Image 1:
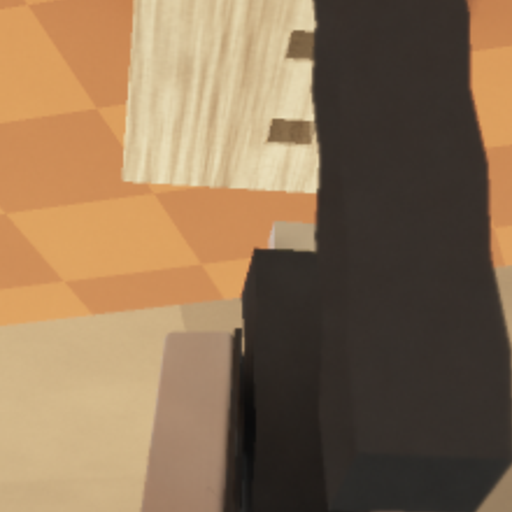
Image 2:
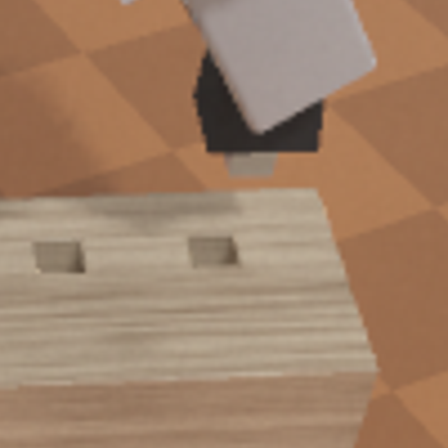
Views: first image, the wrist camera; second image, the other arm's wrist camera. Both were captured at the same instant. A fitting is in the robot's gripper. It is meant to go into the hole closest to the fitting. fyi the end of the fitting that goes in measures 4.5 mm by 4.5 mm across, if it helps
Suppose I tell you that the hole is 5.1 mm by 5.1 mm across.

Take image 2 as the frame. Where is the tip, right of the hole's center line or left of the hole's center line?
Right
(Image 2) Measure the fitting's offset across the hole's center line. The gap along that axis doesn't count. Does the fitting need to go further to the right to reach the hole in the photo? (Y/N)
N
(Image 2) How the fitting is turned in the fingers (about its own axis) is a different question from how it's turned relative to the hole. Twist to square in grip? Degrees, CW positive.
-9.2°
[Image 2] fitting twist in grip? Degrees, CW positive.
+9.2°
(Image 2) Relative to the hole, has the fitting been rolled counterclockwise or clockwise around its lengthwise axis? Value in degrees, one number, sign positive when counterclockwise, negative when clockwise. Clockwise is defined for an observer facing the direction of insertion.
-1.2
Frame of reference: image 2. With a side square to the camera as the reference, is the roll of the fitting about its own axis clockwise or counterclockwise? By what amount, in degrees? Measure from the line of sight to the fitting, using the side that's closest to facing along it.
Hard to tell from this view: somewhere between 7.0 degrees counterclockwise and 45.0 degrees counterclockwise. I'd look again from closer, or from another side.
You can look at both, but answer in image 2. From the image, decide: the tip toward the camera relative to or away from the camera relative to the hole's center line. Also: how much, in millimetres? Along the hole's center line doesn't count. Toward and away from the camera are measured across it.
Away, 1 mm
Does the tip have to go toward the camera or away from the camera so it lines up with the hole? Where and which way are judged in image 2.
Toward
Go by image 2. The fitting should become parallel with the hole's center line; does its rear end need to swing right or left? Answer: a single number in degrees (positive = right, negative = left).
+0.3
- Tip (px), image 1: [291, 231]
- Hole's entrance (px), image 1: [291, 133]
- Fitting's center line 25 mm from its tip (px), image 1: [294, 467]
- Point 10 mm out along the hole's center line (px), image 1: [292, 212]
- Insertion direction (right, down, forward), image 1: [0.00, -0.76, 0.65]
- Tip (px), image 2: [246, 163]
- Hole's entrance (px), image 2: [213, 249]
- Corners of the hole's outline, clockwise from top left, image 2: [185, 234], [232, 232], [241, 264], [193, 266]
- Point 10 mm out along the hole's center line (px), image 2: [227, 175]
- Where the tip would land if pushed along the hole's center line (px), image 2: [229, 248]
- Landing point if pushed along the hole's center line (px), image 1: [290, 141]
